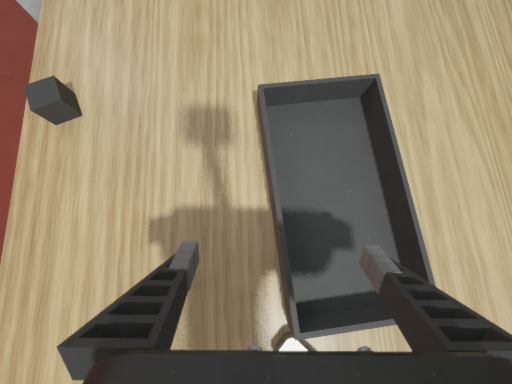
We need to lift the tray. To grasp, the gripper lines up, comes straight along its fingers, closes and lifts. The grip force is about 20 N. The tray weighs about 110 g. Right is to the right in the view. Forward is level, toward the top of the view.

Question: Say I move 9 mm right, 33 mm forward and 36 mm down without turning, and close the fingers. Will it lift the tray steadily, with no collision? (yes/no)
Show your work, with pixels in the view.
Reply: Open fingertips: [222, 205] and [346, 208]
Their height above the table: 19 mm
Way in: clear.
The fingers overlap it by 17 mm from their tips.
Width at the pads: 7 mm
Once gripped, the pads press on it head-on.
Weight: about 110 g
Center of mass: [332, 195]
The pads can hold that.
Answer: yes

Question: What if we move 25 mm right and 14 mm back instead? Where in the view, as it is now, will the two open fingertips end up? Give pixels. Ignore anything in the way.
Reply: [239, 274] and [403, 277]
